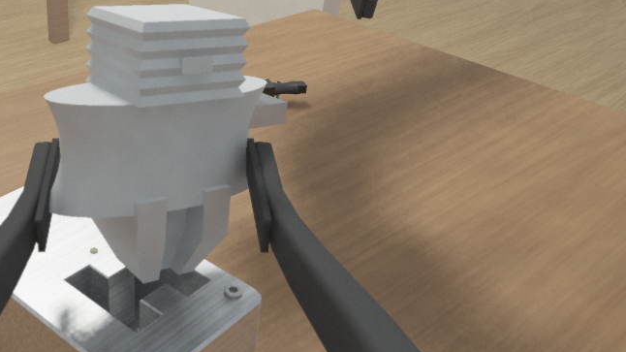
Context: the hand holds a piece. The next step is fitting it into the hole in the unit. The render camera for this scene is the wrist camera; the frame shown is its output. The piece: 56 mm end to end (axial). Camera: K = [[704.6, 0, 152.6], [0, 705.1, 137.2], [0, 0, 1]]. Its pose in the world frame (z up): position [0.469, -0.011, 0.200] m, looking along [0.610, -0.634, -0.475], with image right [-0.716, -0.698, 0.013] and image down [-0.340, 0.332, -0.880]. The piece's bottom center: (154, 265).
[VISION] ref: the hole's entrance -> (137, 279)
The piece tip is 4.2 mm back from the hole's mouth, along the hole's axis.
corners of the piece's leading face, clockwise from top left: (116, 258), (163, 248), (192, 271), (143, 283)
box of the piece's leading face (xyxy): [116, 248, 192, 283]
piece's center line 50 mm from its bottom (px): (165, 41)
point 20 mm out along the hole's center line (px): (137, 205)
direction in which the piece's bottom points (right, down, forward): [-0.04, 0.95, 0.30]
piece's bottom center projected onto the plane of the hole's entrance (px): (153, 279)
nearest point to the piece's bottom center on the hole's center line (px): (137, 265)
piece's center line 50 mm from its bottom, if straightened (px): (158, 54)
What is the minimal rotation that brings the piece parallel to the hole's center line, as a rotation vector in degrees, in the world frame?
[-9, -6, 0]
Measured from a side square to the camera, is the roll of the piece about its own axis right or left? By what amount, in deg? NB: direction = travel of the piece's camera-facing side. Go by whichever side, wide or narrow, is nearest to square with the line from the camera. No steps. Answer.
right, 32°
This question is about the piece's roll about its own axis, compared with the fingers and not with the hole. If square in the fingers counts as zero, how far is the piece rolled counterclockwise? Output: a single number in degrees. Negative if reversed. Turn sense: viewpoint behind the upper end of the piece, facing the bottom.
30
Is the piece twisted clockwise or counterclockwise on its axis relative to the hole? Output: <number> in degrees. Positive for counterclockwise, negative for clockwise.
-16
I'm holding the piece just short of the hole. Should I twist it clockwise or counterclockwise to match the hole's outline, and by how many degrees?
Counterclockwise, 16 degrees.
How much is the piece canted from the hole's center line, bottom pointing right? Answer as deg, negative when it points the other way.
-2
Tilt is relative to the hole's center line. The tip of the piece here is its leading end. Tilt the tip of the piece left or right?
Right
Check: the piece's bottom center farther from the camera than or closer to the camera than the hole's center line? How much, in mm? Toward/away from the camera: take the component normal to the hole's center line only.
farther, 0.1 mm
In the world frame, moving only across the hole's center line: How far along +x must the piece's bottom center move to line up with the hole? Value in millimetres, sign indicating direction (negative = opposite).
2.7
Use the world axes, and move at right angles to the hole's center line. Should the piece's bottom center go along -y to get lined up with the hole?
no
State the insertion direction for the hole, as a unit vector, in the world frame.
[0.00, 0.00, -1.00]
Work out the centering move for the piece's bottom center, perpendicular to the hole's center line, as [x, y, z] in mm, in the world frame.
[2.7, 2.7, 0.0]
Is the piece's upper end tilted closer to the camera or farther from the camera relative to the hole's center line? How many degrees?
farther, 11°
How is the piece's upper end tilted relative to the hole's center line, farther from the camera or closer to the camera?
farther
